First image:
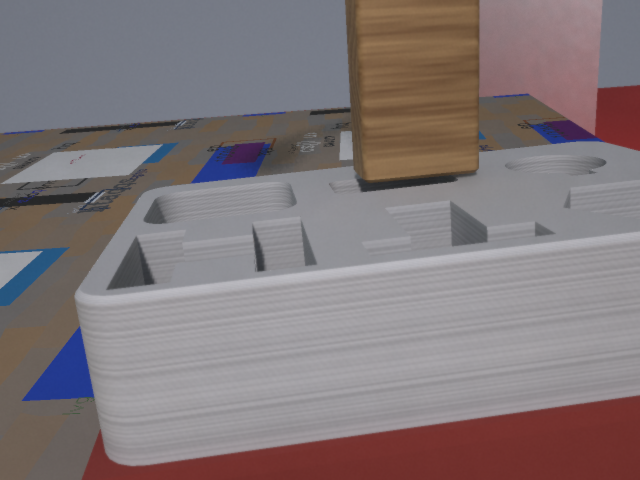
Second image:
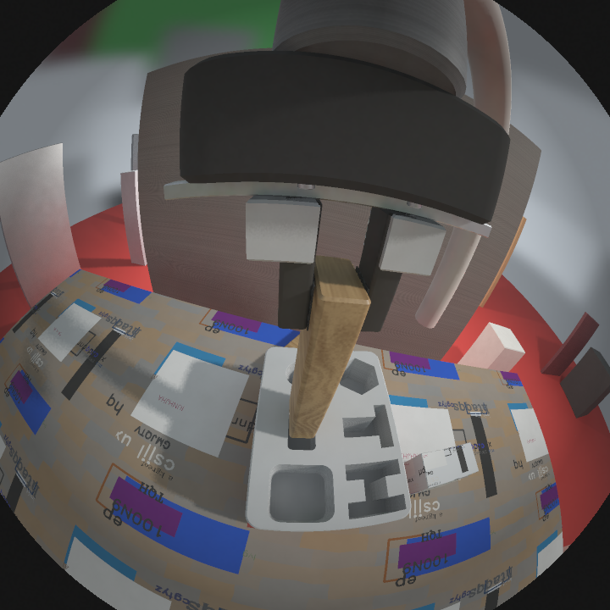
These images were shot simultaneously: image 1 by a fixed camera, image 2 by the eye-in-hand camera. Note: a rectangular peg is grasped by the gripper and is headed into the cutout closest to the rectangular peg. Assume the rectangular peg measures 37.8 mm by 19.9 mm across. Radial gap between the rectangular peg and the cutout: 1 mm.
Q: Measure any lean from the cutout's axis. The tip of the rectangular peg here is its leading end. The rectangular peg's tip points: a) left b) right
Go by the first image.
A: a
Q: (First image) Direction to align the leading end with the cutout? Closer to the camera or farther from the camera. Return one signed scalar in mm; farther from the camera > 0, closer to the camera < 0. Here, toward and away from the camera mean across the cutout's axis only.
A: -2.3
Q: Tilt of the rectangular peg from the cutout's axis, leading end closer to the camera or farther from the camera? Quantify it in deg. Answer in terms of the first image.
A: Farther, 1.7 degrees
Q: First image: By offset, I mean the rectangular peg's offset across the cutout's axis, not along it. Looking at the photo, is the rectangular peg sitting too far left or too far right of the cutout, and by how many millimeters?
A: Too far right, 7.7 mm
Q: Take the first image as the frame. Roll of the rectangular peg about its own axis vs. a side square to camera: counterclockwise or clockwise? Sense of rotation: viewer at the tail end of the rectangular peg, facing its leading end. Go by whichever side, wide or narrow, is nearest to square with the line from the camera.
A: Counterclockwise
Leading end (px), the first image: [414, 172]
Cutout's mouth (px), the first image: [391, 181]
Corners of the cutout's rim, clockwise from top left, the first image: [327, 182], [441, 169], [461, 181], [336, 195]
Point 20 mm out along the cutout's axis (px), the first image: [387, 120]
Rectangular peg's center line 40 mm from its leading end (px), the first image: [411, 45]
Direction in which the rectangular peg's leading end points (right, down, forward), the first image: [0.07, 0.95, 0.31]
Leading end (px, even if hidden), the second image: [301, 417]
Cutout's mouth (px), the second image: [301, 427]
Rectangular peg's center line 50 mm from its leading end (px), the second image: [310, 385]
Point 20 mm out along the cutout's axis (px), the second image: [304, 417]
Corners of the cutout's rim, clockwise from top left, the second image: [289, 405], [314, 406], [315, 450], [287, 449]
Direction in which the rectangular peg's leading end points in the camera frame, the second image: [-0.13, 0.81, 0.58]
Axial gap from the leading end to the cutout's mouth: 2.2 mm
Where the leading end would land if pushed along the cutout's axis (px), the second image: [301, 418]
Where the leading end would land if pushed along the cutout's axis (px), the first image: [415, 178]
